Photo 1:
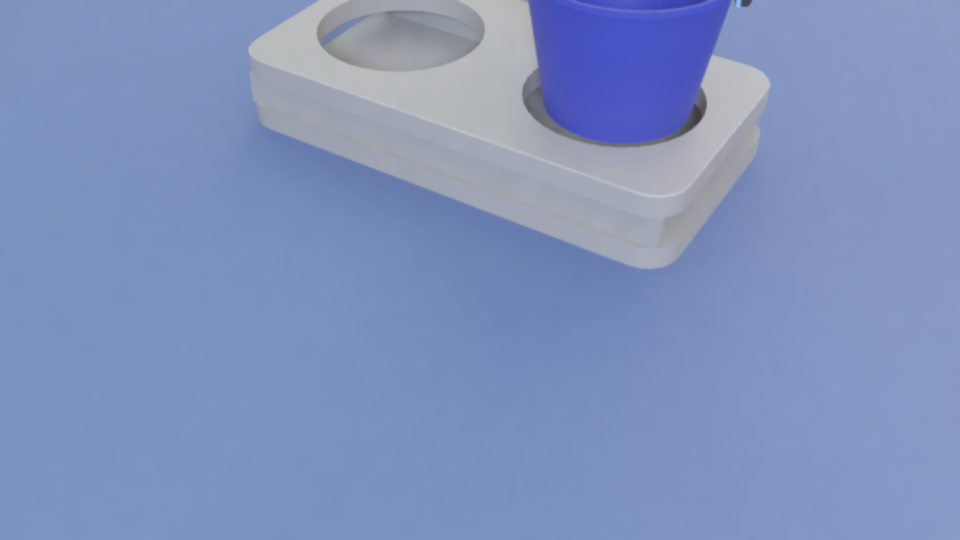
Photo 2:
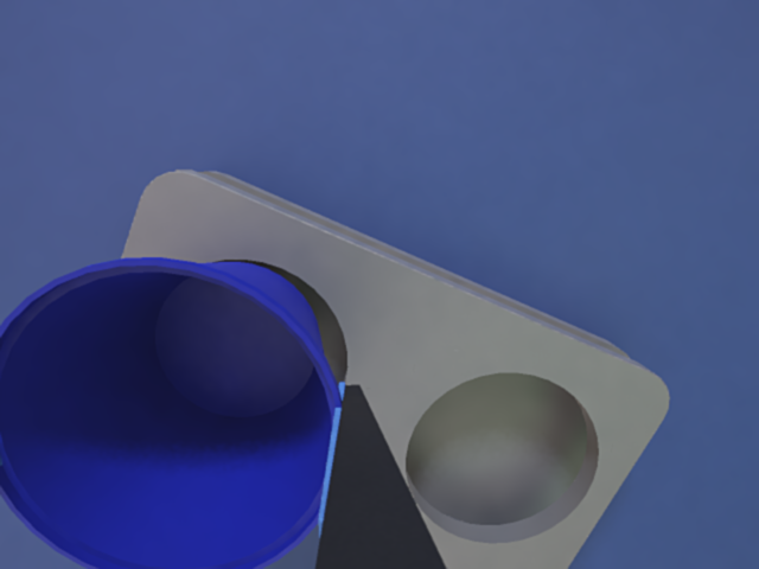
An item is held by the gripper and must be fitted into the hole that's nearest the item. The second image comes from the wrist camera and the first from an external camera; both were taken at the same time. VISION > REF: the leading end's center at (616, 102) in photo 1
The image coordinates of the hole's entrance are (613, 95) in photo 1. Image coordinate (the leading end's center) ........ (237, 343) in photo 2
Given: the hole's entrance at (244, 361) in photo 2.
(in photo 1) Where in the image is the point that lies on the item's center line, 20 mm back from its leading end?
(622, 45)
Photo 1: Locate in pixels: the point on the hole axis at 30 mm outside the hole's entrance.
(622, 8)
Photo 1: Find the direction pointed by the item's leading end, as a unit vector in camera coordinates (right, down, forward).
[0.00, 0.76, 0.65]
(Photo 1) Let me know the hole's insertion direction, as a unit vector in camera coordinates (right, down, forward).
[-0.01, 0.76, 0.65]
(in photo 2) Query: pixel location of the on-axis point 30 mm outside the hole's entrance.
(207, 415)
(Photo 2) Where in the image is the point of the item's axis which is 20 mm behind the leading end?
(213, 373)
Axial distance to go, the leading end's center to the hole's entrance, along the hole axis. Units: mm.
1.2 mm
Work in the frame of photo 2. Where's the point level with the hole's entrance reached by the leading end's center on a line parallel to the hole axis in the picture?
(238, 341)
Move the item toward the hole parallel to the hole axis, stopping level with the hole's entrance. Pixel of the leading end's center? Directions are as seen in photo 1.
(616, 105)
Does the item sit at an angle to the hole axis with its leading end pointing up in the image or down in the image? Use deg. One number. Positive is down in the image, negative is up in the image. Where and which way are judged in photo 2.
0
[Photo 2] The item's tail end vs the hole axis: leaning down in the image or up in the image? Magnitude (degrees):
0°
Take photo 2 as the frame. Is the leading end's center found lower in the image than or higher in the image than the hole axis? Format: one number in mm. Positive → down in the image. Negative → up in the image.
-5.8
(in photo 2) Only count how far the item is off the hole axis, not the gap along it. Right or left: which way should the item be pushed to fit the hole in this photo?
It should be pushed to the right.
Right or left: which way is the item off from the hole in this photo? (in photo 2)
It's off to the left.
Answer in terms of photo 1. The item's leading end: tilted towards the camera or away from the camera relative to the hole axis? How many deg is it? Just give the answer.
0°
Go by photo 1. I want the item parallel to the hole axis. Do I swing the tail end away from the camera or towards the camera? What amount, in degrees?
0°
